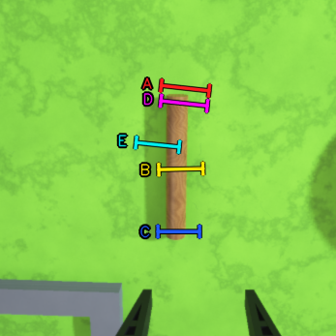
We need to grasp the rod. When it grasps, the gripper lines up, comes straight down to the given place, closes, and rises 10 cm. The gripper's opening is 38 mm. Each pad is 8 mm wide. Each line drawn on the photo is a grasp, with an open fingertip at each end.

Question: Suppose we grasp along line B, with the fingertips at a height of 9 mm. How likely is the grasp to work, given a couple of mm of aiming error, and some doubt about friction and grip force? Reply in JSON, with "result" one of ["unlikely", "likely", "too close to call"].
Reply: {"result": "likely"}
